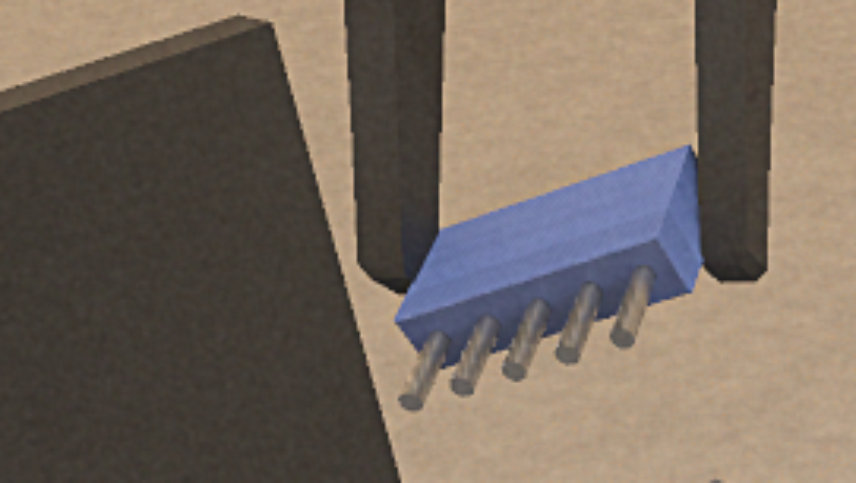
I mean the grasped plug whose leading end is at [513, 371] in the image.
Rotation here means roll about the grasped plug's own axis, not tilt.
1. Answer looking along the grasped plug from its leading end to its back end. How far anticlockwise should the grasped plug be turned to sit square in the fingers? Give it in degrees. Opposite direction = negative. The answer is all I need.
-16.1

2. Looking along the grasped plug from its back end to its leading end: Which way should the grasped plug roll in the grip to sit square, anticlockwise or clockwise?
Anticlockwise

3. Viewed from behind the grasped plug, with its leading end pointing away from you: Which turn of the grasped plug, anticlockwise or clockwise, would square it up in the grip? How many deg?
Anticlockwise, 16.1°

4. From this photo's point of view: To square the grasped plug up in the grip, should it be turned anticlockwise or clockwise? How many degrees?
Clockwise, 16.1°
